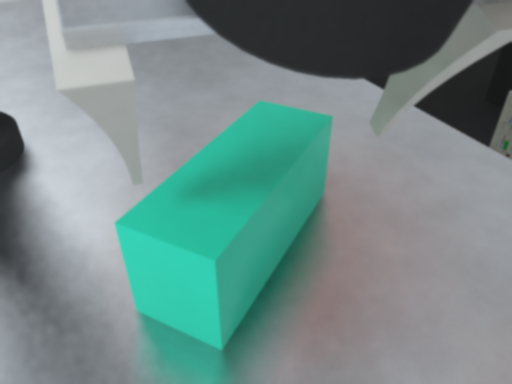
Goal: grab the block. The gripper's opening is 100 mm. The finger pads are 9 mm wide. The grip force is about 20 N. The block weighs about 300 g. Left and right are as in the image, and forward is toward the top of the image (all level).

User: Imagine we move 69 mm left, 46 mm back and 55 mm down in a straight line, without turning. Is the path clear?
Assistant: No.
